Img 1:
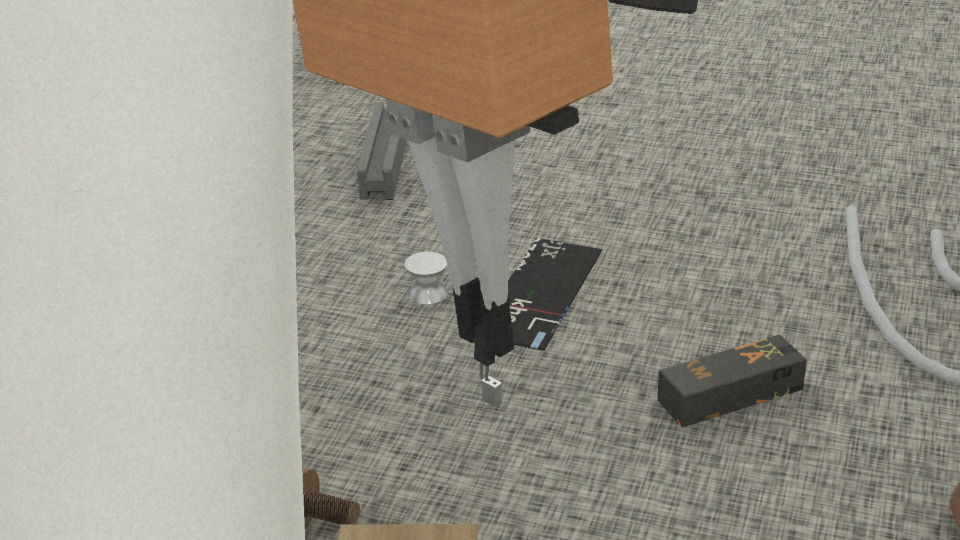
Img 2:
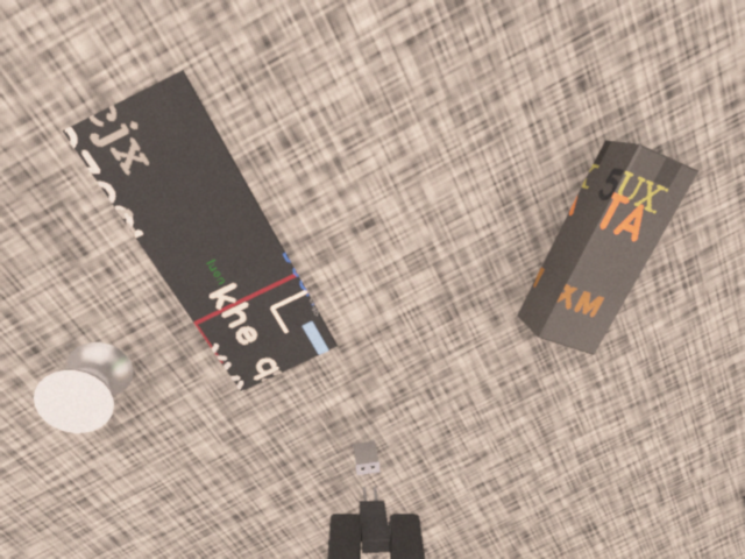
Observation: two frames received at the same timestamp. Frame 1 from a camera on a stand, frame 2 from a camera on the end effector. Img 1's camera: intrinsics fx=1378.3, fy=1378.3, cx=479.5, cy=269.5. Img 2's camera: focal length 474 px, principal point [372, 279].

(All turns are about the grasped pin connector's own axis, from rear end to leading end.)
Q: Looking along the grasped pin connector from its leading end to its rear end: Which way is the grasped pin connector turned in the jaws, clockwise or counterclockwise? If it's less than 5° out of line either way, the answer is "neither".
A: neither
